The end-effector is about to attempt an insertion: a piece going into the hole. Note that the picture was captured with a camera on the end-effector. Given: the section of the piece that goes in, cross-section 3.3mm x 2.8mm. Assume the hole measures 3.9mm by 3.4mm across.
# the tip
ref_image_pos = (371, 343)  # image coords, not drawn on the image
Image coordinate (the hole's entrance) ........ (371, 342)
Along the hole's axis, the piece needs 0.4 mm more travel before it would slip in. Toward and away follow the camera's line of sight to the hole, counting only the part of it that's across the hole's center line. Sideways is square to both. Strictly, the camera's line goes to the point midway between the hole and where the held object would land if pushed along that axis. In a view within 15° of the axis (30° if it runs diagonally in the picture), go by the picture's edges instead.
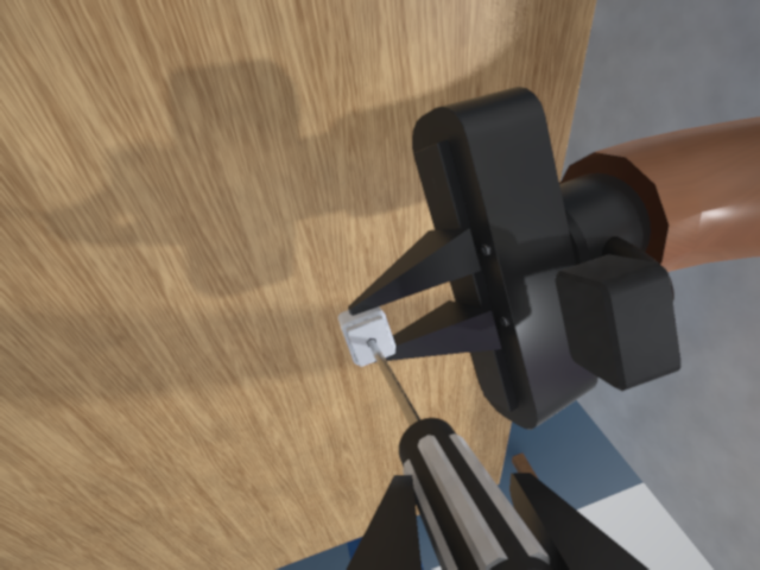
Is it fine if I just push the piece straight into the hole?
Yes. It's lined up and straight, so slide it straight in.
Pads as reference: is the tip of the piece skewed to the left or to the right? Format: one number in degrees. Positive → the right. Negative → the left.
-13
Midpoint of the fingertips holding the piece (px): (461, 481)
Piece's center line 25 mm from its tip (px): (384, 367)
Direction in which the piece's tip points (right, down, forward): [-0.22, -0.17, 0.96]
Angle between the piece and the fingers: 14°
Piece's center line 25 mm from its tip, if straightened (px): (384, 367)
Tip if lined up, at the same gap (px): (371, 343)
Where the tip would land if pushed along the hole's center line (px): (371, 342)
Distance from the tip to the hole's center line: 0.2 mm
